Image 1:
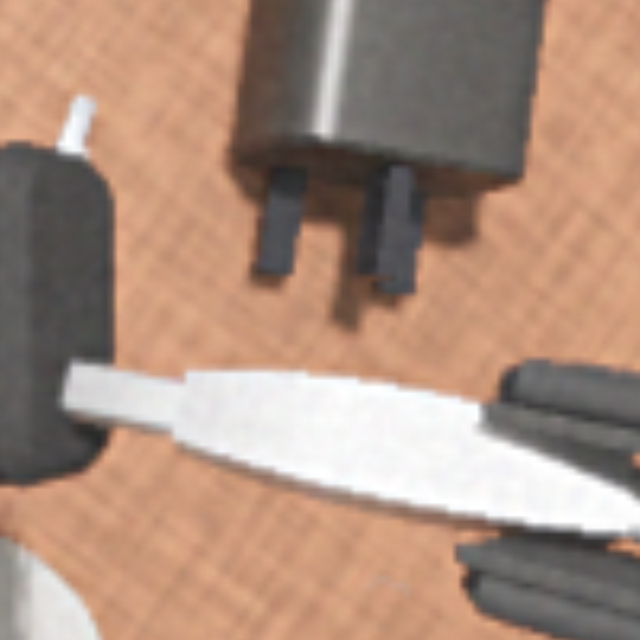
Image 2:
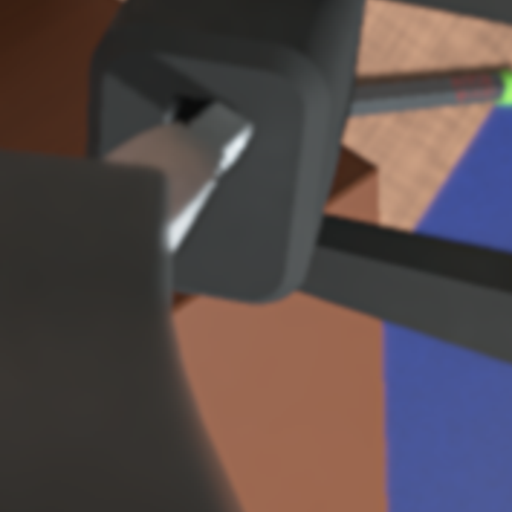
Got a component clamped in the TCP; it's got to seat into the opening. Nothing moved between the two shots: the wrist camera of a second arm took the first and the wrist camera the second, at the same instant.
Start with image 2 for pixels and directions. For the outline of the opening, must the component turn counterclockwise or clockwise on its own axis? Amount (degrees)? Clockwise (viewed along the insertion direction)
Counterclockwise, 21°

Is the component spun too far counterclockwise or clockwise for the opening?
Clockwise

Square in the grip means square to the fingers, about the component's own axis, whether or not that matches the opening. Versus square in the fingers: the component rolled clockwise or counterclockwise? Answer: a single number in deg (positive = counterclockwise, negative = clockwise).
-21

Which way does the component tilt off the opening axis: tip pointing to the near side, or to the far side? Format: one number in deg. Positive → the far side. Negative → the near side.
+7

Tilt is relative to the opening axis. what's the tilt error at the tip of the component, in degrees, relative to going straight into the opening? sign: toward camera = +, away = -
-7°

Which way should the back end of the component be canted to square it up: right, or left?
It should be canted right.

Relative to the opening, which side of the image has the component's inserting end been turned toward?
Right
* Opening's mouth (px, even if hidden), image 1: [79, 391]
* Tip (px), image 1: [71, 390]
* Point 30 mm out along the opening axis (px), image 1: [492, 403]
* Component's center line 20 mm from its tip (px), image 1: [342, 444]
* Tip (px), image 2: [224, 129]
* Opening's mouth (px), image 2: [191, 118]
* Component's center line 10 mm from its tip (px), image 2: [181, 170]
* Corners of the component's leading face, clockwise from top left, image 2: [215, 99], [253, 124], [232, 160], [195, 135]
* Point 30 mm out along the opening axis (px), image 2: [95, 336]
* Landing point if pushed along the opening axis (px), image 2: [225, 126]
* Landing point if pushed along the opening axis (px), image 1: [64, 390]

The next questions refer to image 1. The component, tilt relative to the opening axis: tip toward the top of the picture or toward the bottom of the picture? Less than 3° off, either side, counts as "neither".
Up

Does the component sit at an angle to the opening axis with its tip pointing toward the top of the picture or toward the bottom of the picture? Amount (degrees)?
Up, 9°
